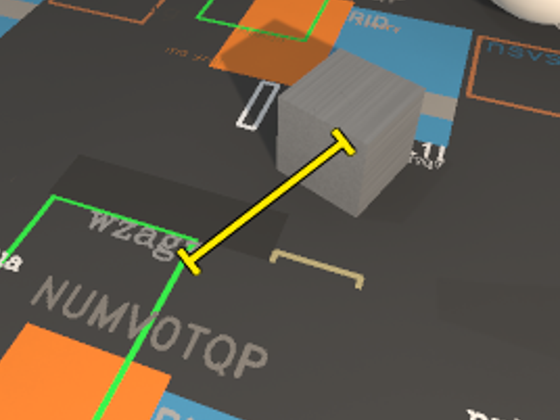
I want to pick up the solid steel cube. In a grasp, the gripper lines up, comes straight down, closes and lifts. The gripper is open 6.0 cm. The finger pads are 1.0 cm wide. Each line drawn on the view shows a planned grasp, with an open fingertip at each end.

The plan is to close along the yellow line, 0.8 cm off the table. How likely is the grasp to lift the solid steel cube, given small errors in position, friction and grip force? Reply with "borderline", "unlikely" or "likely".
unlikely
